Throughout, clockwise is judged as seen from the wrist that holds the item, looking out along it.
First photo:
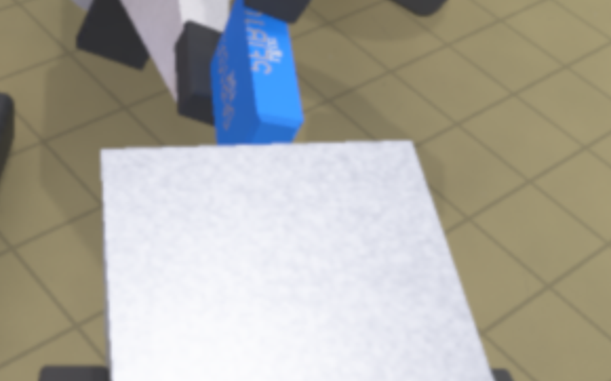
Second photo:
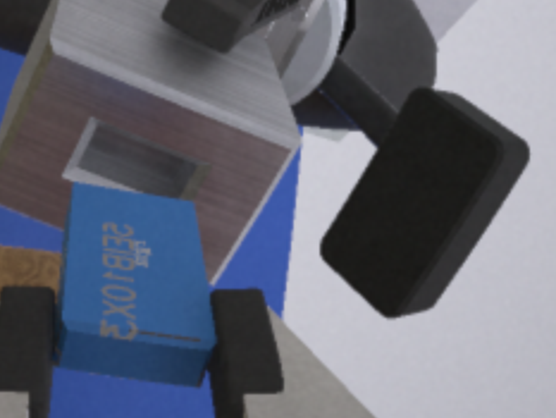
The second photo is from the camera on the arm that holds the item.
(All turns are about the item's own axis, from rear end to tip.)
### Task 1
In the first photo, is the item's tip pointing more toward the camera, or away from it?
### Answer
toward
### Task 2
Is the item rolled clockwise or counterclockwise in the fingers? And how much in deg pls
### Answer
10 degrees clockwise
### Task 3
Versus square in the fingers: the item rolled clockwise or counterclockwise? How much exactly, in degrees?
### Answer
10 degrees clockwise
